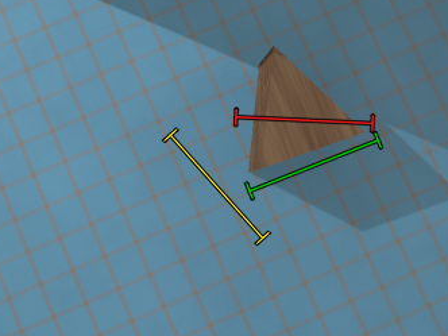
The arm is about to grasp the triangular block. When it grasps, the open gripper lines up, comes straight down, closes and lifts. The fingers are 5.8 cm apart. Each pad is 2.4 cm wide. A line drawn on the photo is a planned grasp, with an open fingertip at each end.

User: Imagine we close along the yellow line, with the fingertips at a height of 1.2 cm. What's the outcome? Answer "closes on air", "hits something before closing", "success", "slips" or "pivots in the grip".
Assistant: closes on air
